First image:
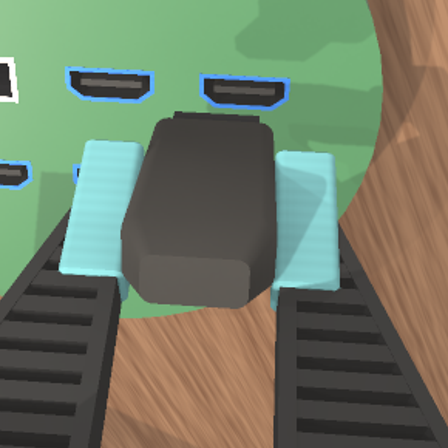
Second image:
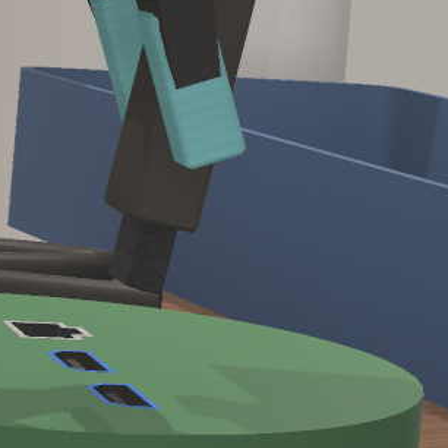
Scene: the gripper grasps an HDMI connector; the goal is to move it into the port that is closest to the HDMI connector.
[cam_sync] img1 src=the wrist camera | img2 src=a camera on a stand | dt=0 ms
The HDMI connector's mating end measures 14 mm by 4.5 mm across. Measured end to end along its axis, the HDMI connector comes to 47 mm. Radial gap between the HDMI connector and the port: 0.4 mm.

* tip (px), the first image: (216, 125)
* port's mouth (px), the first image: (244, 92)
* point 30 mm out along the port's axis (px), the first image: (238, 189)
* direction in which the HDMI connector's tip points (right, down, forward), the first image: [0.05, -0.36, 0.93]
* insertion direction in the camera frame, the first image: [0.06, -0.51, 0.86]
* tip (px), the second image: (132, 283)
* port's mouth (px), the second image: (119, 395)
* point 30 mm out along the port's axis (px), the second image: (139, 169)
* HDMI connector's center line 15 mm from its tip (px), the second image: (160, 174)
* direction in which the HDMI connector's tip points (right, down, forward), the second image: [-0.25, 0.97, 0.02]
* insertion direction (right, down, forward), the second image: [-0.09, 0.99, 0.07]
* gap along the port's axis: 1.4 cm
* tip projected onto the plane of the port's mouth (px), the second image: (123, 389)
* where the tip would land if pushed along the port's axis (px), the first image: (221, 84)

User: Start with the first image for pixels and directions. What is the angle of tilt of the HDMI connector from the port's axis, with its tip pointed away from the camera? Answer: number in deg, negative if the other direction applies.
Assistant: 10

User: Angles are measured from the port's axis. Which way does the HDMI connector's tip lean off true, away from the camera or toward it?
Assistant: Away

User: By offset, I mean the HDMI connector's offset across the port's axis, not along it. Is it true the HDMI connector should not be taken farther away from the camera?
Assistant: No
